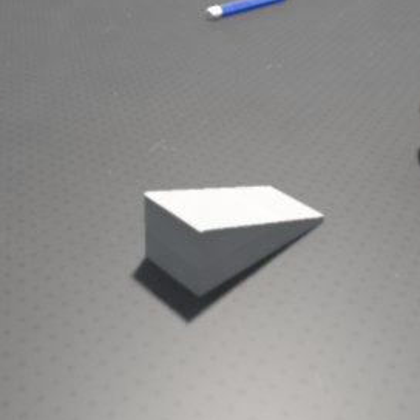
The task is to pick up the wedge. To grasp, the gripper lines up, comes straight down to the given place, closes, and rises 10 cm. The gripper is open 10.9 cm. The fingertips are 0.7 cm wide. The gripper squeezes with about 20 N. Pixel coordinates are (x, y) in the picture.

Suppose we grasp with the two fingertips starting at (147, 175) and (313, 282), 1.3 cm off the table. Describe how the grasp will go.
It's held firmly, and lifts cleanly.
